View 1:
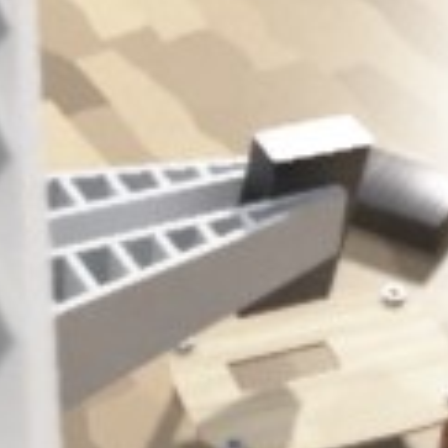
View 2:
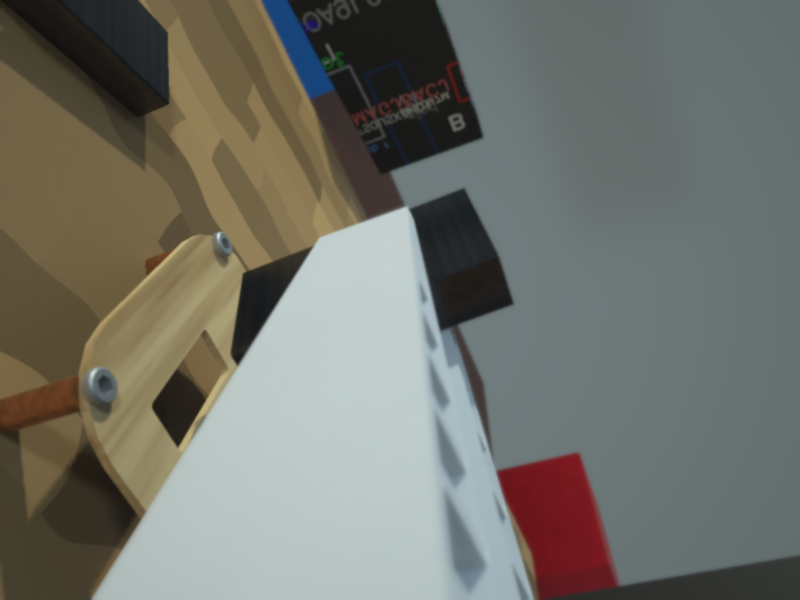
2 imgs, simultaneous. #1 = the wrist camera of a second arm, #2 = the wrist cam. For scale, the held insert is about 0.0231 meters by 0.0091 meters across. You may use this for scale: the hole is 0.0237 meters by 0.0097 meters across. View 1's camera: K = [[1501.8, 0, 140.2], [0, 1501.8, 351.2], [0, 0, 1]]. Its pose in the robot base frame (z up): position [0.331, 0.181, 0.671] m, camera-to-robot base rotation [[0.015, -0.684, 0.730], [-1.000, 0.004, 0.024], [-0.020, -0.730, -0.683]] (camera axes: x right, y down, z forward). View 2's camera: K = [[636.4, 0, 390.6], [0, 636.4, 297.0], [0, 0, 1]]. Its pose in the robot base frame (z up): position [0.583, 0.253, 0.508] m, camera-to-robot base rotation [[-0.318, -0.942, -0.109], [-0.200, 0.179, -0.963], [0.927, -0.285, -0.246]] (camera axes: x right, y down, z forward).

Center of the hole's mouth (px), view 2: (194, 386)
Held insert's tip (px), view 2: (250, 330)
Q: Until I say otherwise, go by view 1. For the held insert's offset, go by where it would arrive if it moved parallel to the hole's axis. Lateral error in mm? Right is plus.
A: -2.9 mm
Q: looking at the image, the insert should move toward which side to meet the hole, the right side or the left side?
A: the right side
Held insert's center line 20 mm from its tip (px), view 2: (366, 287)
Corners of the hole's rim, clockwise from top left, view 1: (225, 362), (326, 340), (343, 369), (240, 392)
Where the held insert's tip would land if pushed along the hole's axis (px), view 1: (272, 345)
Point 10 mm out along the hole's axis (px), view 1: (286, 332)
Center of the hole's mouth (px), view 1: (284, 366)
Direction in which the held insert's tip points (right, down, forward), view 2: [-0.93, 0.35, 0.10]
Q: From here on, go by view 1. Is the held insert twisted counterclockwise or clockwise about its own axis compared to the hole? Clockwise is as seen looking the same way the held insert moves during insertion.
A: Counterclockwise
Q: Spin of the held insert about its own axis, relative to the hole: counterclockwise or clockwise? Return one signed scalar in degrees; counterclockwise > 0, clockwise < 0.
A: 10.0
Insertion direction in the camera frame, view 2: [-0.93, 0.28, 0.25]
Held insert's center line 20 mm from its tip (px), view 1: (293, 220)
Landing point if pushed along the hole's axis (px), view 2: (173, 354)
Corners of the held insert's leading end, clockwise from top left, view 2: (243, 271), (267, 311), (259, 398), (229, 355)
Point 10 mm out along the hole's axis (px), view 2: (245, 371)
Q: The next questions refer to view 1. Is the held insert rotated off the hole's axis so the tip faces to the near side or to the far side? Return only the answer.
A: Near side
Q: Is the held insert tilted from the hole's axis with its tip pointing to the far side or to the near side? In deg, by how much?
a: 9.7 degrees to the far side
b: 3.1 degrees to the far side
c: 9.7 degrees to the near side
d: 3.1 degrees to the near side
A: d
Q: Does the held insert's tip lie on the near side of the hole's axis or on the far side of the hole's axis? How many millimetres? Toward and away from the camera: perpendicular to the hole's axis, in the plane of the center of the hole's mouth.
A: 6.2 mm to the far side
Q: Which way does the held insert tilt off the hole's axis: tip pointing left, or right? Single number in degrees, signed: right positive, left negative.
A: -8.4
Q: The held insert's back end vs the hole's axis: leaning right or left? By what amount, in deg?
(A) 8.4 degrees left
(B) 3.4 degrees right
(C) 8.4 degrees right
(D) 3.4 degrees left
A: C
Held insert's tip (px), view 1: (274, 295)
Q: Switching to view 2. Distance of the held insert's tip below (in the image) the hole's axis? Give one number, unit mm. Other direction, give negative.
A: -6.1
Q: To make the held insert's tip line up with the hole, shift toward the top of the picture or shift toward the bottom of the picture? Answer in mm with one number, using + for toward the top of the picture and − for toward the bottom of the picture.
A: -6.1
